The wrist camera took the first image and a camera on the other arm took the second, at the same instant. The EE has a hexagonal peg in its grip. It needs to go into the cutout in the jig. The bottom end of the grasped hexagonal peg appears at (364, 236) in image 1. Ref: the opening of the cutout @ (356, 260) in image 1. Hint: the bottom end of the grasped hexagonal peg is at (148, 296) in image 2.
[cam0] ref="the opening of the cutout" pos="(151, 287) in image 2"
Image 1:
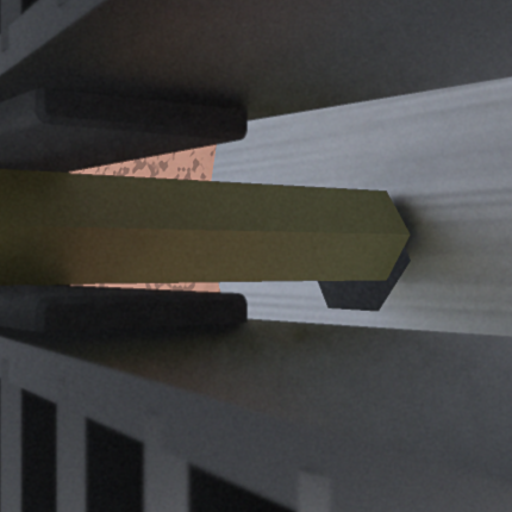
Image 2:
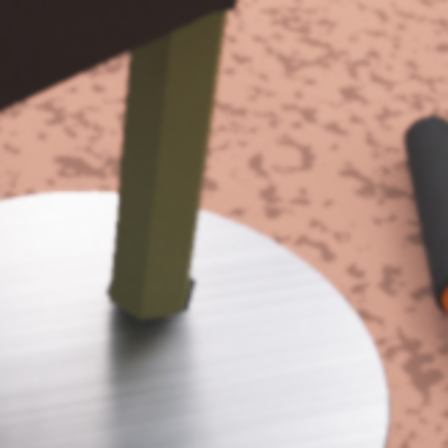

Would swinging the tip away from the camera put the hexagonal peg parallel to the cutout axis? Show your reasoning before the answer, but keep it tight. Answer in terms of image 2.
If it were straight, the hexagonal peg would be seen about 50° from end-on
It's seen about 57° from end-on
Its back end leans 57 - 50 = 7° away from the camera, so its tip points towards the camera
Answer: yes

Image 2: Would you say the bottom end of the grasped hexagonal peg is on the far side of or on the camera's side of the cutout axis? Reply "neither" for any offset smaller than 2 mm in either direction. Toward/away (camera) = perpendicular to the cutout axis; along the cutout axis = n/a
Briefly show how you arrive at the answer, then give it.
Image 2: tip at (148, 296), cutout at (151, 287)
Image 1: tip at (364, 236), cutout at (356, 260)
Let g be the gap along the axis, d the offset away from image 2's camera, and s the offset to the right in image 2
s ≈ -0.2 mm
In image 2 it looks -1.5 mm out along the axis: 0.77 g + 0.64 d = -1.5
In image 1 it looks -3.5 mm across the axis (down is positive): 0.97 d - 0.24 s = -3.5
Solving: g = 1.1 mm, d = -3.7 mm
Answer: camera's side

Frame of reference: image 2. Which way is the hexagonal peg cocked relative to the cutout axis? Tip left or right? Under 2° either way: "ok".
ok
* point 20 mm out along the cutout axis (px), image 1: (255, 240)
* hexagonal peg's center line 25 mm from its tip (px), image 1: (226, 233)
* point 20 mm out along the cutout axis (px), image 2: (164, 186)
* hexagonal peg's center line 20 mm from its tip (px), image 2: (161, 184)
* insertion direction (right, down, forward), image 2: [-0.02, 0.69, 0.72]
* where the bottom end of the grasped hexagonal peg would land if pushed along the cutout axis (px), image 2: (148, 301)
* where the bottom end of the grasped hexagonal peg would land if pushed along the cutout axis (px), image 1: (369, 237)
